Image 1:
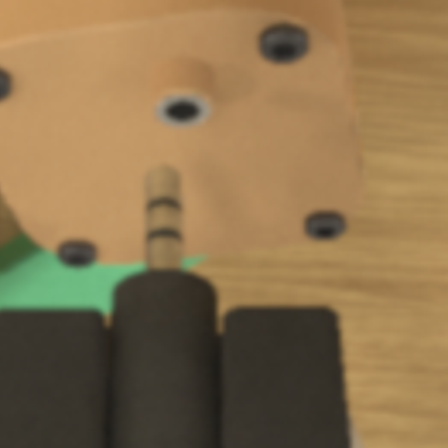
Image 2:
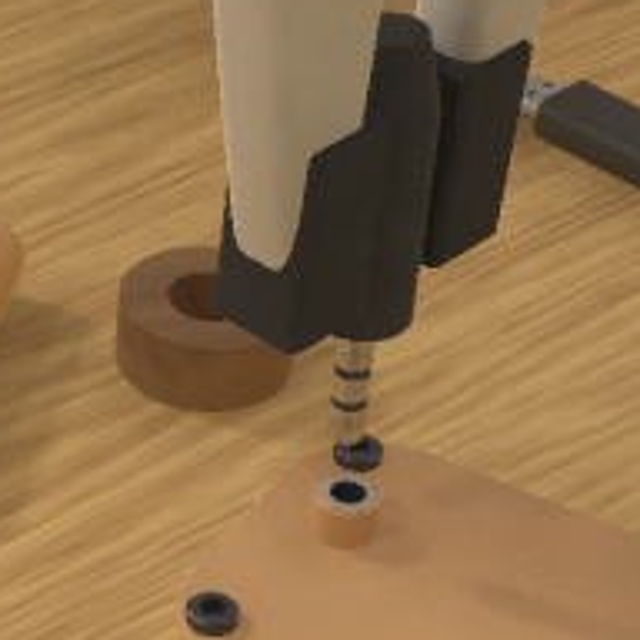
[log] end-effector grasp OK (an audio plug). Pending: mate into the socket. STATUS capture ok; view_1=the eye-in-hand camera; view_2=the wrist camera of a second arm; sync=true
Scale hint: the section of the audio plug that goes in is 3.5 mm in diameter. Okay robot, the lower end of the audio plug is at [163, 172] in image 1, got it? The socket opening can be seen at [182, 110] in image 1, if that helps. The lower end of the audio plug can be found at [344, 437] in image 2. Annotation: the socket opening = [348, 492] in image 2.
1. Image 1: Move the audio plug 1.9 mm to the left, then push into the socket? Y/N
No. That move goes the wrong way. Tilt the audio plug's back end 2° away from the viewer, pivoting on its leading end. Shift the audio plug 1.9 mm to the right. Then push it straight in.
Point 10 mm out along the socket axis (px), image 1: [184, 193]
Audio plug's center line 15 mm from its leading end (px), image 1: [164, 305]
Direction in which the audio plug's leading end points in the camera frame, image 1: [0.00, -0.77, 0.63]
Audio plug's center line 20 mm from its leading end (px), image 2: [366, 255]
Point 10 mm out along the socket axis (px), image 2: [361, 410]
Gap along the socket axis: 7.6 mm
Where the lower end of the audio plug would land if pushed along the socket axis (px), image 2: [334, 500]
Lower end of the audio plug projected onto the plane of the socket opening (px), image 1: [163, 110]
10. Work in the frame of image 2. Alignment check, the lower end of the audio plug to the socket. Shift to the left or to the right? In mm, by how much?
Right, 1.2 mm
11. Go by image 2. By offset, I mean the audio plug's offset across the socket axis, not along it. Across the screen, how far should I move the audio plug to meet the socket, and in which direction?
1.2 mm to the right
